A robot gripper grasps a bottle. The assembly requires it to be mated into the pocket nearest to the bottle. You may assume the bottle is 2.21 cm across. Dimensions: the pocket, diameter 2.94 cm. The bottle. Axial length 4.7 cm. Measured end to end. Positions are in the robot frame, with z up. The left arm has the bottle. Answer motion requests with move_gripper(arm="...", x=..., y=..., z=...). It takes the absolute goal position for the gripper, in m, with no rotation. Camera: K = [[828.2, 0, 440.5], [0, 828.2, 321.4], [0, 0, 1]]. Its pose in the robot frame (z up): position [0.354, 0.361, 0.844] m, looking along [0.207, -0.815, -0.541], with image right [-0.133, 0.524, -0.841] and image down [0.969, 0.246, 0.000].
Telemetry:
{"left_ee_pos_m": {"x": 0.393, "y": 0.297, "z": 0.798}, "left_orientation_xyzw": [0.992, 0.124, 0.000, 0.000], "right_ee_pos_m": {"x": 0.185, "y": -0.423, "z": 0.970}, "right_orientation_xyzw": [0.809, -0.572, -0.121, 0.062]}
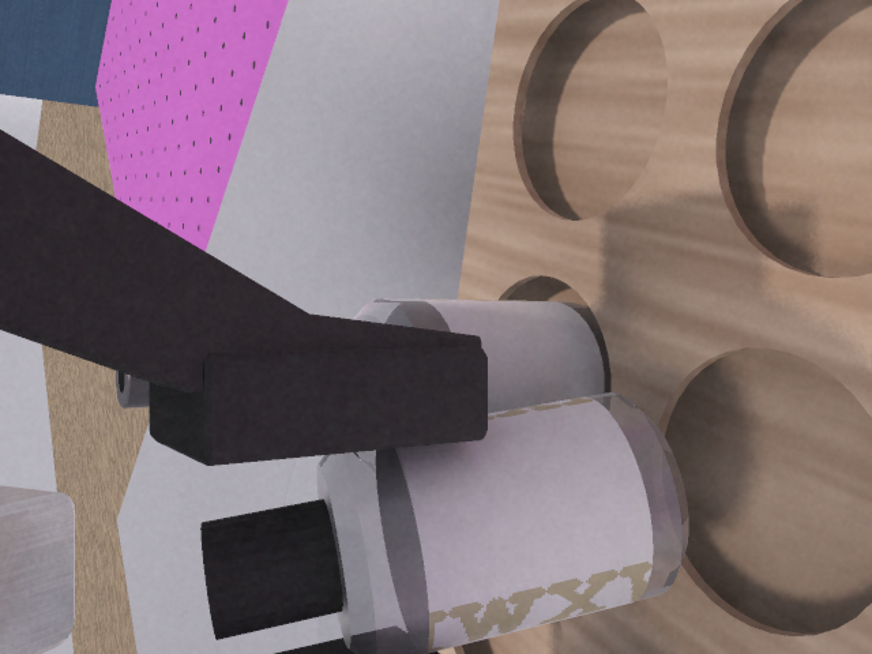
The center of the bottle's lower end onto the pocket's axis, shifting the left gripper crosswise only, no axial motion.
move_gripper(arm="left", x=0.389, y=0.307, z=0.798)
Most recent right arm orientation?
[0.809, -0.572, -0.121, 0.062]
